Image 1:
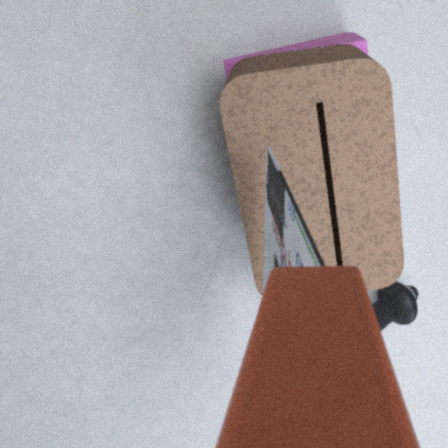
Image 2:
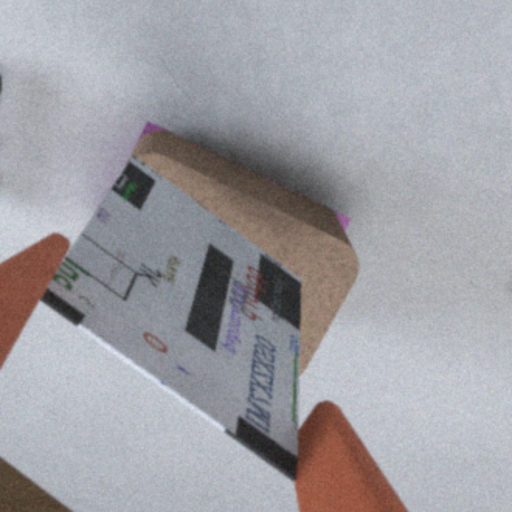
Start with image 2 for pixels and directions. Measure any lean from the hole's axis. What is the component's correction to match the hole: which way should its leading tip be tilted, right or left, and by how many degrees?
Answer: Left, 5 degrees
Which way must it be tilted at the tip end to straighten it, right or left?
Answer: left
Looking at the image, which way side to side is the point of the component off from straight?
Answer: Right
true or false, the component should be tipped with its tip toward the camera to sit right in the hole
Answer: false
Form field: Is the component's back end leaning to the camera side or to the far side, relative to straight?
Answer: The back end leans 5° to the far side.
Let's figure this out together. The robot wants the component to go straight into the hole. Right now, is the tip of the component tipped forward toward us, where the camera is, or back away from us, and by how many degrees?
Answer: Forward toward us, 5 degrees.
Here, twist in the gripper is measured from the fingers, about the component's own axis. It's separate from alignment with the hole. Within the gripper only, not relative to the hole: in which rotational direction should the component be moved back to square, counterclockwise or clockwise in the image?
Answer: Counterclockwise
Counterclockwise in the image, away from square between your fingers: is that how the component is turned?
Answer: No
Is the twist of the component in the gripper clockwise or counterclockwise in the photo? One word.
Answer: clockwise
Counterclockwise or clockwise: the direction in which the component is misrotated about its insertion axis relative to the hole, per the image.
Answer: clockwise
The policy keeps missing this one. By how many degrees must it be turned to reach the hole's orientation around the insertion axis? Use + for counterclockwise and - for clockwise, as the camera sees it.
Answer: 11°
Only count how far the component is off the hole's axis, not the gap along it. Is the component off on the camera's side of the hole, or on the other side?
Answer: the camera's side
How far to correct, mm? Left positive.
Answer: 3 mm
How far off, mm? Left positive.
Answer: -3 mm
